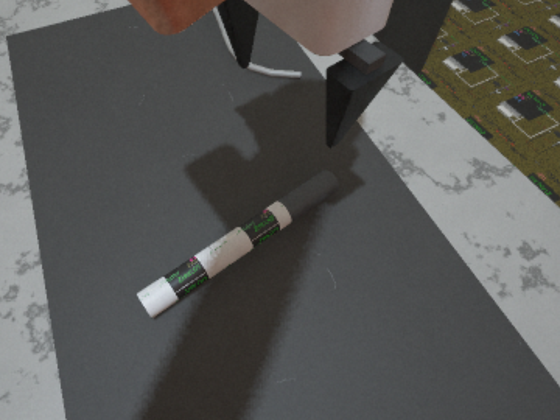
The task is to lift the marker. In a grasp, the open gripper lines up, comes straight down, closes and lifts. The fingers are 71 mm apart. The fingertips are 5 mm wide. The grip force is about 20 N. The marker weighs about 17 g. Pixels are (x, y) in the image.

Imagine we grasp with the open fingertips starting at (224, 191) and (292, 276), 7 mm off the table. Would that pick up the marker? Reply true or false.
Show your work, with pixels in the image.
Way in: clear.
The fingers overlap it by 9 mm from their tips.
Width at the pads: 15 mm
Once gripped, the pads press on it head-on.
Weight: about 17 g
Center of mass: (245, 237), 9 mm horizontally from the middle of where it's gripped
The pads can hold that.
Answer: true
